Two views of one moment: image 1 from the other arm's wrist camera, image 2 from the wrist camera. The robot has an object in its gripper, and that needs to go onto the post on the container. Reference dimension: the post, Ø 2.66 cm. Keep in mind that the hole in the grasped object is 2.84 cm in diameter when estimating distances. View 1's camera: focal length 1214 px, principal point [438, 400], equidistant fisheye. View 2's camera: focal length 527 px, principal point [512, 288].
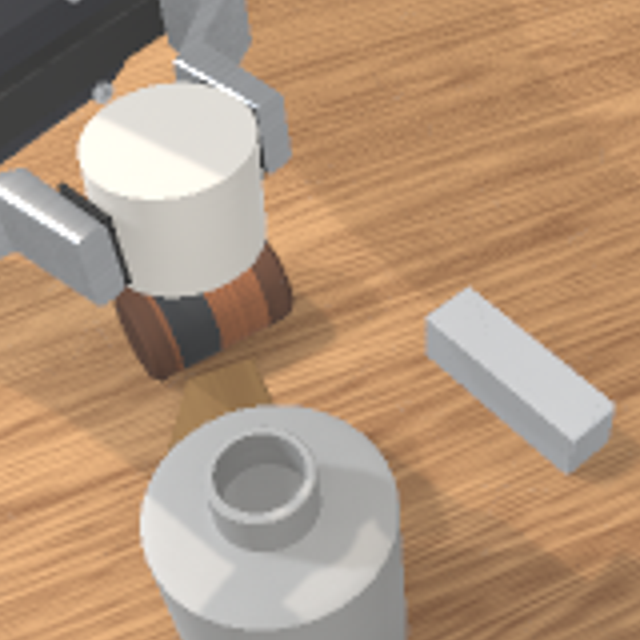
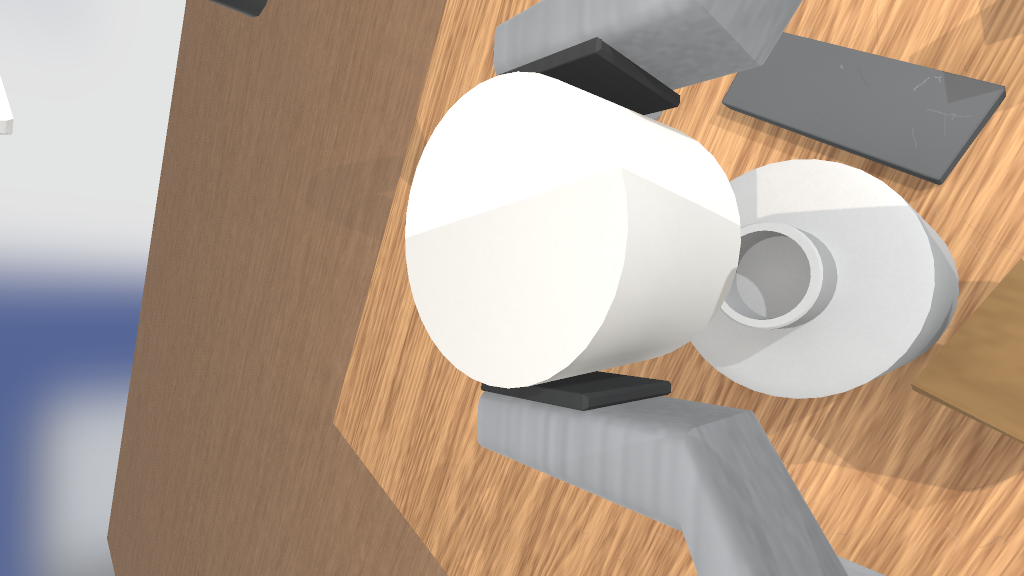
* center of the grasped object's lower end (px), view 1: [182, 236]
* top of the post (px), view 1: [259, 472]
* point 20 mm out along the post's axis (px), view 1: [247, 423]
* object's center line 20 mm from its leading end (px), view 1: [169, 154]
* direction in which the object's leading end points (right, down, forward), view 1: [-0.04, 0.61, 0.79]
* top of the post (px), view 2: [761, 275]
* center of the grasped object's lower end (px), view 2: [622, 243]
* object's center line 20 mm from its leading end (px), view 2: [519, 234]
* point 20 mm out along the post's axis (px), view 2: [728, 270]
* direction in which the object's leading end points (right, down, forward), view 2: [0.70, -0.02, 0.72]
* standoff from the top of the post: 74.1 mm
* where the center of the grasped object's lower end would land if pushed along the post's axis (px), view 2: [792, 273]
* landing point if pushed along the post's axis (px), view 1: [236, 457]
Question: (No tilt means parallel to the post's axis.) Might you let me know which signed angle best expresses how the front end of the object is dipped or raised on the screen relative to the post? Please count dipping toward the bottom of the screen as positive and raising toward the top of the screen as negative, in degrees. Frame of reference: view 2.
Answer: -3°
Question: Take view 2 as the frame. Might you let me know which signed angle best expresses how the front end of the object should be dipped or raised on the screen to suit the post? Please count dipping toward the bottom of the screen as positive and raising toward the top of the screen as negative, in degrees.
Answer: +3°
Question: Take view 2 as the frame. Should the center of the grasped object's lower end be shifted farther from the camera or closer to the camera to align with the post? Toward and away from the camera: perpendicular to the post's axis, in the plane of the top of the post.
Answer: farther
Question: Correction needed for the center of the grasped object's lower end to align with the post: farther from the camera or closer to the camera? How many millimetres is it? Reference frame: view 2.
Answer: farther, 6.8 mm
